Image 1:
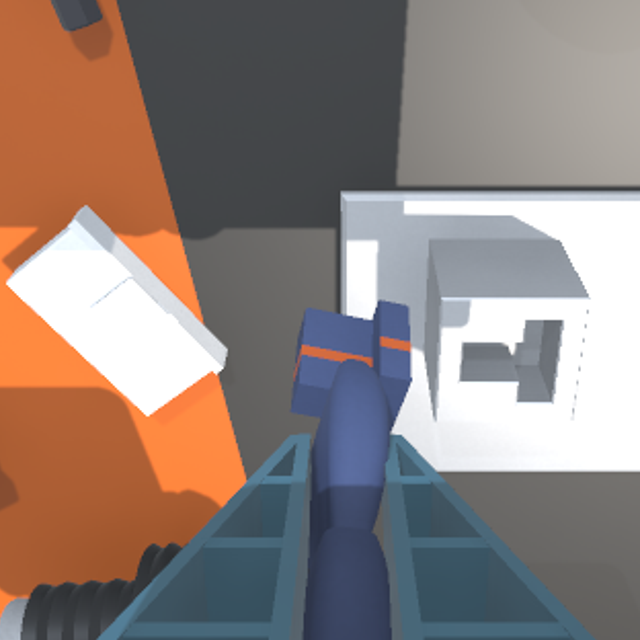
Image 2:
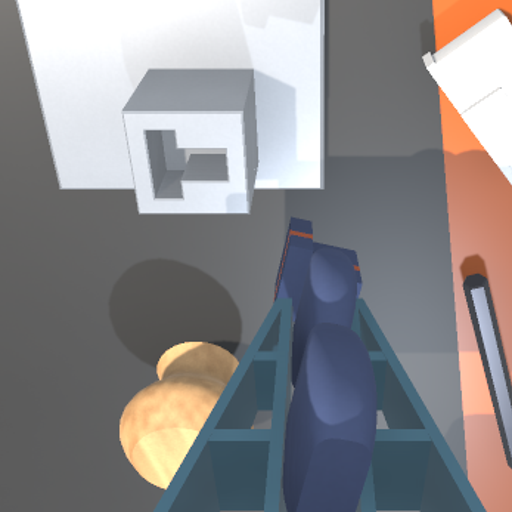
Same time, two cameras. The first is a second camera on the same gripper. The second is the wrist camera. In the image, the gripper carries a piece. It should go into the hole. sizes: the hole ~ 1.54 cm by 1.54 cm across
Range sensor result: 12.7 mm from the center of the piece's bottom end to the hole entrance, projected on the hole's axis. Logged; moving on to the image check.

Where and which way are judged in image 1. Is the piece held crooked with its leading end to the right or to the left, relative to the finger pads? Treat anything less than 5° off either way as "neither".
neither

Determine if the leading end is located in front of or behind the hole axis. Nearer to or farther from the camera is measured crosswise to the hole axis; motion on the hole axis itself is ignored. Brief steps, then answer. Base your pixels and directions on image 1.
Image 1: leading end at (349, 330), hole at (509, 363)
Image 2: leading end at (317, 255), hole at (188, 165)
Let g be the gap along the axis, d the offset away from image 1's camera, and s the offset to the right in image 1
s ≈ -23.1 mm
In image 1 it looks -11.0 mm out along the axis: 0.53 g + 0.84 d + 0.12 s = -11.0
In image 2 it looks 7.9 mm out along the axis: 0.5 g - 0.72 d + 0.49 s = 7.9
Solving: g = 12.7 mm, d = -17.8 mm
Answer: in front

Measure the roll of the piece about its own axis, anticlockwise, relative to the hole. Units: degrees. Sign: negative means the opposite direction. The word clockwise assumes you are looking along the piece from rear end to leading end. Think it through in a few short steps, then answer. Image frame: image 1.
Across its leading end, its midline runs from (304, 321) to (393, 338)
Matched to the hole, that would run from (303, 329) to (394, 330)
So it's rolled about 14° clockwise
Answer: -14

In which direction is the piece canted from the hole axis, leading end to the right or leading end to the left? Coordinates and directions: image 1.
right

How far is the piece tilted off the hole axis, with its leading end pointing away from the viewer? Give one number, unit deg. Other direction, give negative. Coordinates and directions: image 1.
-13
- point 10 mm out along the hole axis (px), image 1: (519, 396)
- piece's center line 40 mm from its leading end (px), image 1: (340, 570)
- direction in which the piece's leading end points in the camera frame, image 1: [0.03, -0.67, 0.74]
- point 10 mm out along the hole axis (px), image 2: (179, 190)
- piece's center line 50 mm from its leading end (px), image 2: (327, 415)
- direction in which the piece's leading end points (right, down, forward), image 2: [-0.03, -0.31, 0.95]
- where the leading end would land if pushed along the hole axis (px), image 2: (318, 220)
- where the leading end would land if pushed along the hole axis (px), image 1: (348, 291)

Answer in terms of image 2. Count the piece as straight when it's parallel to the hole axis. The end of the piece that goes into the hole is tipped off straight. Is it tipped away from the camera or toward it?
away

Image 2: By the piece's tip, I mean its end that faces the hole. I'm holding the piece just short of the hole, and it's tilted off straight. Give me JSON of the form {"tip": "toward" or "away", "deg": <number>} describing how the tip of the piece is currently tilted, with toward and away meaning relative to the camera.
{"tip": "away", "deg": 13}
